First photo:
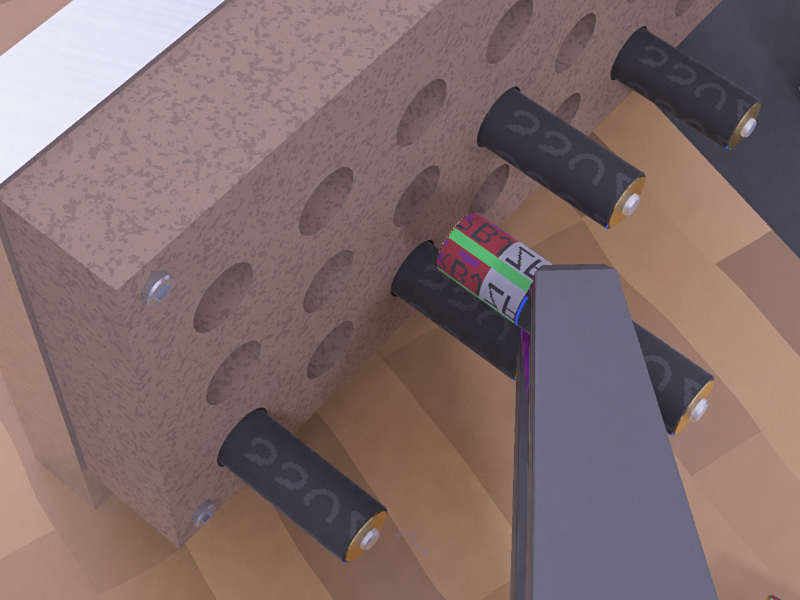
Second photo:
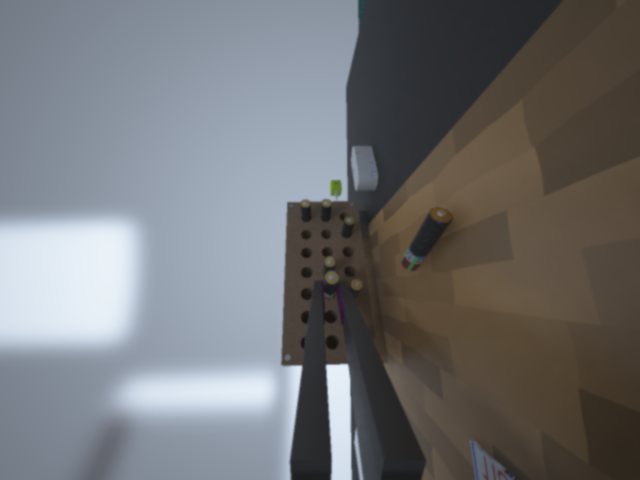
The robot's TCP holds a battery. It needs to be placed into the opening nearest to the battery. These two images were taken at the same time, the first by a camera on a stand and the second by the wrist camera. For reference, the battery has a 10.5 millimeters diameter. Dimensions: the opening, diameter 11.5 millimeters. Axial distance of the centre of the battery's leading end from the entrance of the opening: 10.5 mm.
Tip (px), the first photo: [456, 239]
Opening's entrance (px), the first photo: [416, 196]
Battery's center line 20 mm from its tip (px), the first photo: [561, 313]
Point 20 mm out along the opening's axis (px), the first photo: [517, 266]
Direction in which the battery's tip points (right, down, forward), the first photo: [-0.77, -0.56, 0.32]
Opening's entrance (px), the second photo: [329, 293]
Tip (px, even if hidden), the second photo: [328, 293]
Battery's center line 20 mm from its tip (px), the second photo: [329, 287]
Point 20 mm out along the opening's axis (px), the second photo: [330, 287]
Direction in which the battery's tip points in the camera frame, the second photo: [0.00, 0.45, 0.89]
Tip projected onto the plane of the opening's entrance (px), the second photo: [328, 296]
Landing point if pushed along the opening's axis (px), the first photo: [404, 203]

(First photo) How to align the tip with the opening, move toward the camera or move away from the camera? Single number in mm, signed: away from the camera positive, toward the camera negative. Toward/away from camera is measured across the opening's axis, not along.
2.9

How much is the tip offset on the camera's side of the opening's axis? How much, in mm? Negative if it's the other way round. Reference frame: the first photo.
2.9

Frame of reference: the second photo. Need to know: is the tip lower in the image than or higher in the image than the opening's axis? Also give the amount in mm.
3.2 mm lower

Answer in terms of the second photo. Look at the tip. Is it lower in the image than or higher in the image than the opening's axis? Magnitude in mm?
3.2 mm lower
